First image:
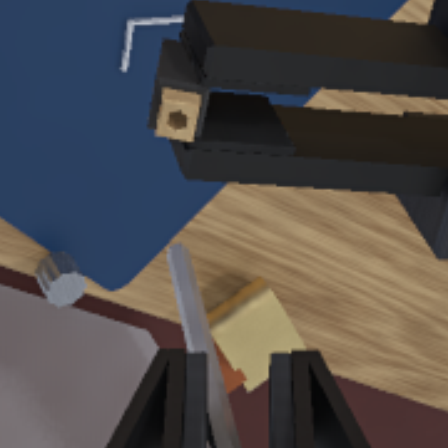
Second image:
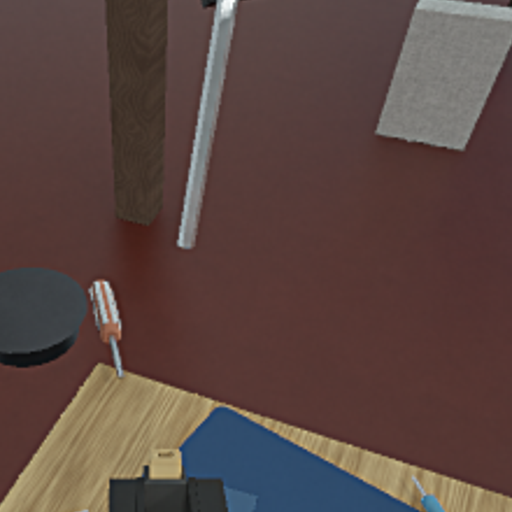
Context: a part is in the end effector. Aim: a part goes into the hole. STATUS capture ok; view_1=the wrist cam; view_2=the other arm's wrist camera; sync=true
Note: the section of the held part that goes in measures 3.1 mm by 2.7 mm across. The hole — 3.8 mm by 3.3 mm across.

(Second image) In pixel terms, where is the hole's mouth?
(165, 454)
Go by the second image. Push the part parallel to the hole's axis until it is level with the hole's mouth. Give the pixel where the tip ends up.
(175, 457)
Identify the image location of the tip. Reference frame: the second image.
(185, 247)
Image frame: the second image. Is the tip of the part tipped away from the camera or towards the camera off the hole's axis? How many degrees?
Away, 8°
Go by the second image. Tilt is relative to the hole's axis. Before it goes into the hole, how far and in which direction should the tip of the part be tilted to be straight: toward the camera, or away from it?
8° toward the camera
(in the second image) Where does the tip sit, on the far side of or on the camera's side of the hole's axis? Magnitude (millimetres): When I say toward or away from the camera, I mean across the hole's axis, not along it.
Camera's side, 1.6 mm
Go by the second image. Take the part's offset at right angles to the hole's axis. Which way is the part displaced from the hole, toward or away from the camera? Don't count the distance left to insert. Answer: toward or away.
toward
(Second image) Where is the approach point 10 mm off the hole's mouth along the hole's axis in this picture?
(166, 413)
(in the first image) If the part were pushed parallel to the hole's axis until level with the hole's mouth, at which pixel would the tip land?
(190, 111)
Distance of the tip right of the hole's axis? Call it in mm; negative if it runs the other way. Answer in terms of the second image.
2.4
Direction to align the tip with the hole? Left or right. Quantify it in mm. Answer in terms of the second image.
Left, 2.4 mm
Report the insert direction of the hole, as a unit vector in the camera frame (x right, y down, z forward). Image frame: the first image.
[0.03, -0.36, 0.93]
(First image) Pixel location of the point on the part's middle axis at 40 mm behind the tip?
(220, 428)
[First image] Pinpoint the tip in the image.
(177, 252)
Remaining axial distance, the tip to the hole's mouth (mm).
44.1 mm
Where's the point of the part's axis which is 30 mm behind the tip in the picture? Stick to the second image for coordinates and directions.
(220, 45)
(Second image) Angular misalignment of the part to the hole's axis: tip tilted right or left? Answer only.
Left
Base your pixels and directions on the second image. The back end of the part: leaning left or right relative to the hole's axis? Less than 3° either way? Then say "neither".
Right
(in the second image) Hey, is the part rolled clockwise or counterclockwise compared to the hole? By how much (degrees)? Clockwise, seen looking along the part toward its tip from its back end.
Can't tell exactly from this view: probably between 29° clockwise and 7° counterclockwise. A closer look or another angle would help.
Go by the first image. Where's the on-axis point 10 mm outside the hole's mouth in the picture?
(174, 148)
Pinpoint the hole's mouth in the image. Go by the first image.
(177, 121)
